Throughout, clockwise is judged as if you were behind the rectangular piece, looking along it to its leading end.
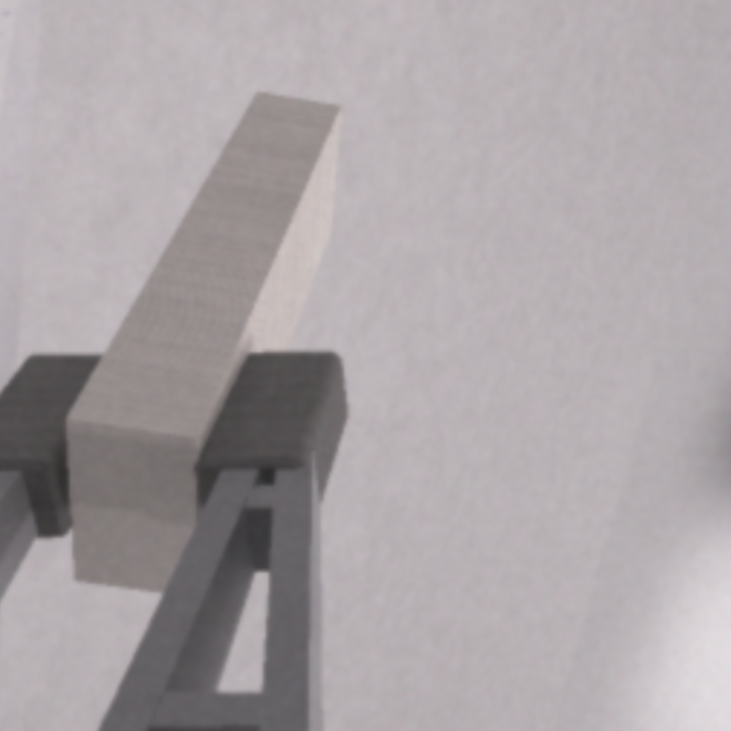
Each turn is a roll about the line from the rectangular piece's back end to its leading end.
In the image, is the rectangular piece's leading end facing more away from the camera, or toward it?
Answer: Away

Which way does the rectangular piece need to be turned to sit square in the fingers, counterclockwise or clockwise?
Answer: Counterclockwise

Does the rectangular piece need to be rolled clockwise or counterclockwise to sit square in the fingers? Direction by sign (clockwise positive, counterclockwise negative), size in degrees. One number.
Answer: -11
